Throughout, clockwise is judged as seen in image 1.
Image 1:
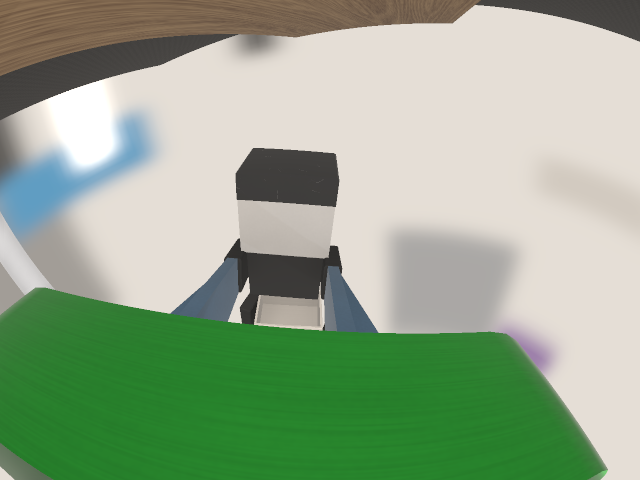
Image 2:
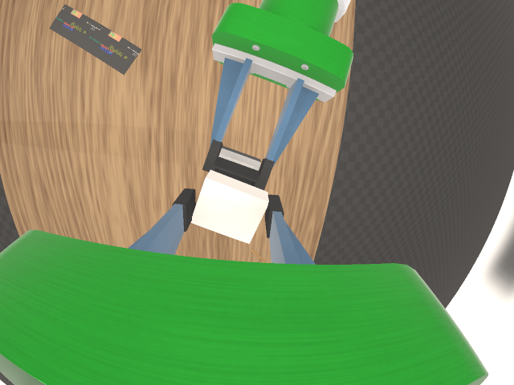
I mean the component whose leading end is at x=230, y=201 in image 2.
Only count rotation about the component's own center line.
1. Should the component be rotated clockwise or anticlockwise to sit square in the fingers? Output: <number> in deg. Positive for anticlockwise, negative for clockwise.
-18.0

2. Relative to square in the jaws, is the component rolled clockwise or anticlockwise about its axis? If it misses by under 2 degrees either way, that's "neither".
anticlockwise
